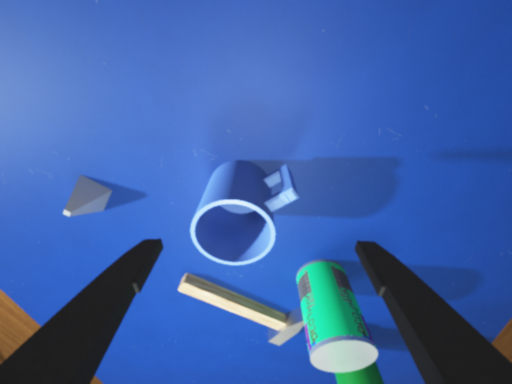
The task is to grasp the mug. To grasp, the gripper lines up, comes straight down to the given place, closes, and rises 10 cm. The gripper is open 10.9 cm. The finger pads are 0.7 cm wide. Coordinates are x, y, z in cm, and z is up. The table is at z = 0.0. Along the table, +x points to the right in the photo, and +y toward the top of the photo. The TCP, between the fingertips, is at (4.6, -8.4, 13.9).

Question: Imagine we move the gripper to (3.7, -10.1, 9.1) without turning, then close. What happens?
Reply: The fingers miss it, and close on air.

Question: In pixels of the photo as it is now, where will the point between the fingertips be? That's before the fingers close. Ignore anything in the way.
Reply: (248, 217)

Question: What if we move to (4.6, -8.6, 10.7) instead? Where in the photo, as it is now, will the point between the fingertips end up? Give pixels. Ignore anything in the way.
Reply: (258, 214)

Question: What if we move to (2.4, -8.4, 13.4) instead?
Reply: (220, 237)

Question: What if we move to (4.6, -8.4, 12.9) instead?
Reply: (258, 232)

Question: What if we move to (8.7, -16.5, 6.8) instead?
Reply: (298, 255)

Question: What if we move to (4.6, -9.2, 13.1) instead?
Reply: (258, 245)

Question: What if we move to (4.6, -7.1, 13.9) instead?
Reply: (258, 226)

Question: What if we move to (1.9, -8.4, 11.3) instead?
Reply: (217, 216)

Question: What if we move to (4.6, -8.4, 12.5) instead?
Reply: (258, 228)
